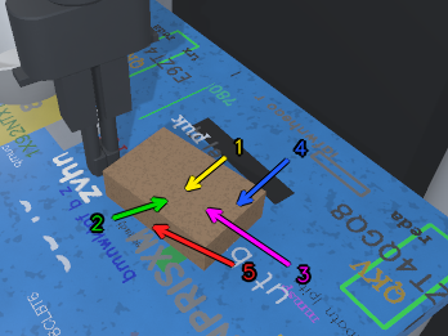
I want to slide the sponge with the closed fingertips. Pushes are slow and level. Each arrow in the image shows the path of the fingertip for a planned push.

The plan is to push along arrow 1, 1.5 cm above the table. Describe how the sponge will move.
It slides along with almost no turn.
